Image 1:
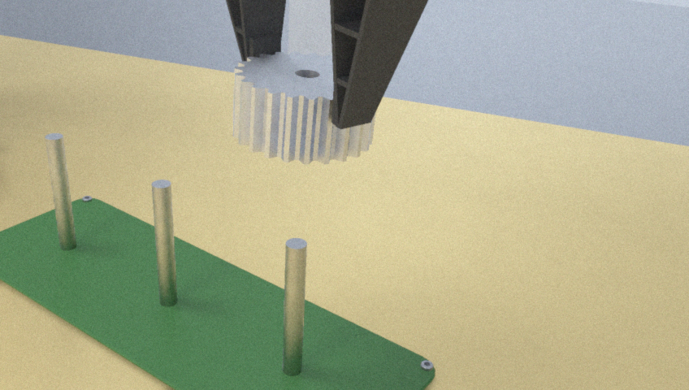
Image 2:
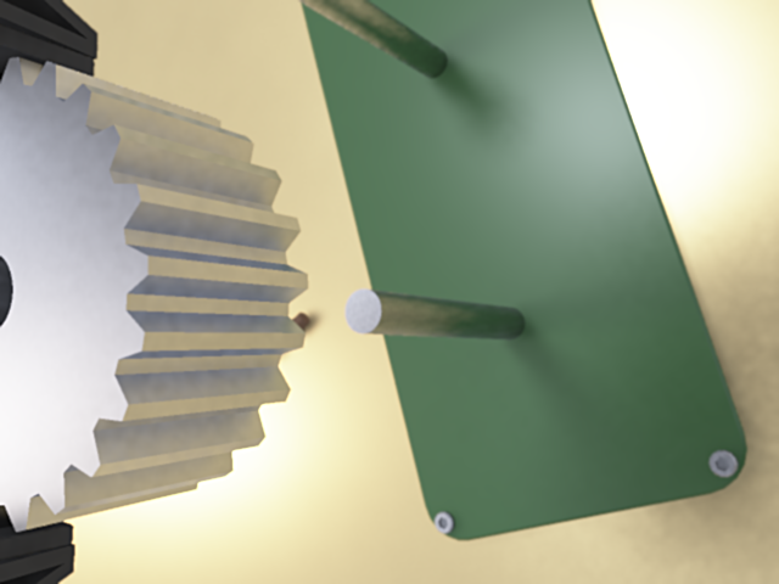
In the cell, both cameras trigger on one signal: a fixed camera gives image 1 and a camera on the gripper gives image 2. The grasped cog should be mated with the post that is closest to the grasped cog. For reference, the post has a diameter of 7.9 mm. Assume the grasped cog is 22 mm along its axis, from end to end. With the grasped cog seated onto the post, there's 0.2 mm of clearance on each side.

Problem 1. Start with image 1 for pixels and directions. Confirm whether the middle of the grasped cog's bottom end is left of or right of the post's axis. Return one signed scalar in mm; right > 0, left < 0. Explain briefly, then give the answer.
Leading end at [302, 134], post at [296, 243]
Gap along the axis ≈ 44.2 mm
Pushed straight on, it lands at [298, 244]
Its miss has a component of 2.6 px right
Scale that way ≈ 2.7 px/mm
Offset = 2.6 / 2.7 = 1.0 mm
Answer: +1.0

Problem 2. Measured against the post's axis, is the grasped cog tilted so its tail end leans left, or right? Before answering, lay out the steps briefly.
Leading end at [302, 134]
20 mm back along its center line: [307, 78]
If it were straight, that would be at [304, 78]
The difference has a component of 2.3 px right
At about 3.02 px/mm, that's 2.3 / 3.02 = 0.8 mm
Its tail end leans asin(0.8 / 20) = 2° that way, so its leading end points left
Answer: Right

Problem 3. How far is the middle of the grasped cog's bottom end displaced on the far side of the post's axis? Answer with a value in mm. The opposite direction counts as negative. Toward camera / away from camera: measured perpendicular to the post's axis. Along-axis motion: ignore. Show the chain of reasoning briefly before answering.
Image 1: leading end at [302, 134], post at [296, 243]
Image 2: leading end at [159, 301], post at [362, 311]
Let g be the gap along the axis, d the offset away from image 1's camera, and s the offset to the right in image 1
s ≈ 1.0 mm
In image 1 it looks 37.5 mm out along the axis: 0.85 g + 0.52 d = 37.5
In image 2 it looks 0.9 mm across the axis (down is positive): -0.87 d + 0.5 s = 0.9
Solving: g = 44.4 mm, d = -0.5 mm
Answer: -0.5
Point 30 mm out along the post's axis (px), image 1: [298, 170]
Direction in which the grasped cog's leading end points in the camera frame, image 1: [-0.10, 0.88, 0.46]
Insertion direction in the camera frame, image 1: [-0.06, 0.88, 0.46]
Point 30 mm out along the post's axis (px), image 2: [238, 300]
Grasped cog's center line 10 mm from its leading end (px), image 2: [90, 297]
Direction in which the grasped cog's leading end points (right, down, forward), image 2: [0.53, 0.04, 0.85]
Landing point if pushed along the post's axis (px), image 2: [365, 316]
